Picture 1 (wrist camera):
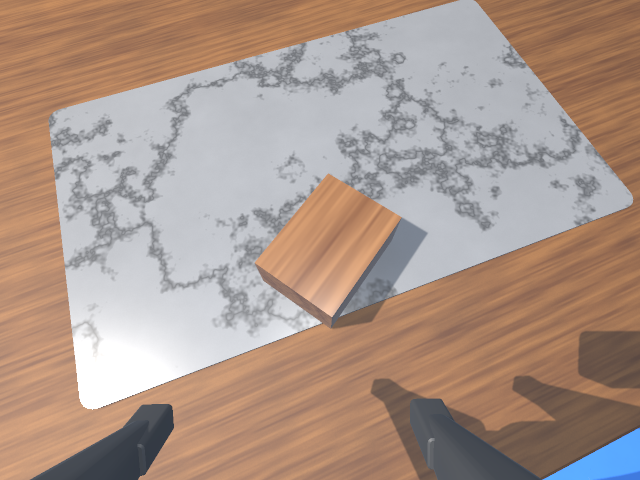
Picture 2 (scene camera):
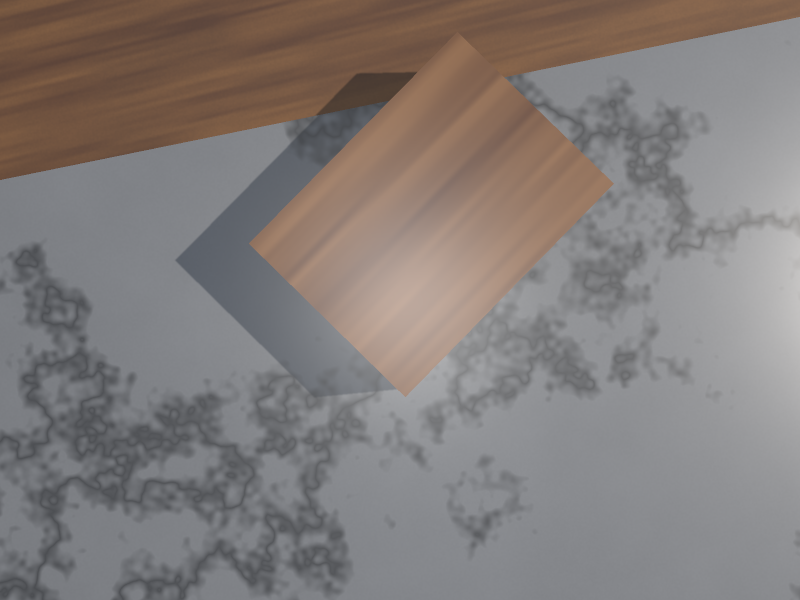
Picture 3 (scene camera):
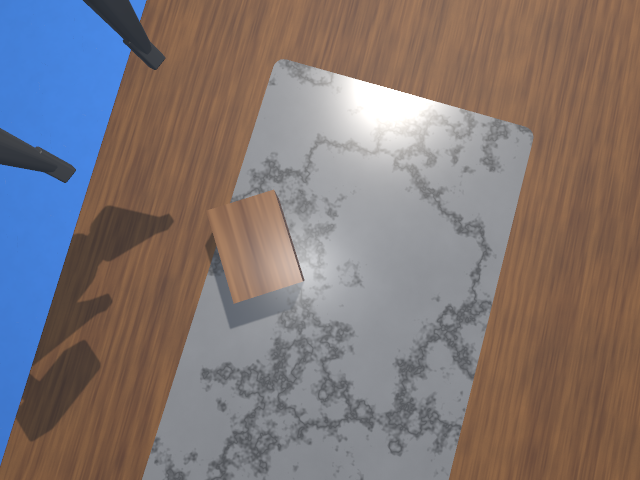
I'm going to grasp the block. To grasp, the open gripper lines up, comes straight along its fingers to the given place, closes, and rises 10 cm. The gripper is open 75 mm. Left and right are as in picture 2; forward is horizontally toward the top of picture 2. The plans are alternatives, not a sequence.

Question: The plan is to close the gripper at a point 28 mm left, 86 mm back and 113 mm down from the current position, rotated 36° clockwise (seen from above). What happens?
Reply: It's held firmly, and lifts cleanly.

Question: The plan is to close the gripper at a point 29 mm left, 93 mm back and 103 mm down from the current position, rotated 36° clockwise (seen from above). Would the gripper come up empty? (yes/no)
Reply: no

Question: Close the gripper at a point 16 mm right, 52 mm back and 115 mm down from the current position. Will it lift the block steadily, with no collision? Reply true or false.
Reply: false

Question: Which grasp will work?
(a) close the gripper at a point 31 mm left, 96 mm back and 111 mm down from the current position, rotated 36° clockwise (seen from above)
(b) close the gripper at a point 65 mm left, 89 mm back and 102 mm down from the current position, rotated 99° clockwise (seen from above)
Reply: (a)

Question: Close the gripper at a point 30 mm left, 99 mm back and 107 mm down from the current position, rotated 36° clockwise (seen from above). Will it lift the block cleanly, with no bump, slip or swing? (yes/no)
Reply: yes

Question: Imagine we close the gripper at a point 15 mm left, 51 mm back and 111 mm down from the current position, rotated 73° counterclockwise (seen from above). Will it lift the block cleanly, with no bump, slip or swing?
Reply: No.

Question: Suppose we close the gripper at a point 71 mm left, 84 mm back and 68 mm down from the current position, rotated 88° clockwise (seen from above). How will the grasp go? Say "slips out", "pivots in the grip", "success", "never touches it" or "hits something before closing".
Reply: never touches it

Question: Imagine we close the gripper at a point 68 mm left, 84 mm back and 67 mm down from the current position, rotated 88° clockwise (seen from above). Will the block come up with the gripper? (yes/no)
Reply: no

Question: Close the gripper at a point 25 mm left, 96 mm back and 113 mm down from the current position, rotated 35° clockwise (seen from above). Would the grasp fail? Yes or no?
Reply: No

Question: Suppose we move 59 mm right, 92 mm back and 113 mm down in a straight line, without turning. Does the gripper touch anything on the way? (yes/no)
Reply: yes
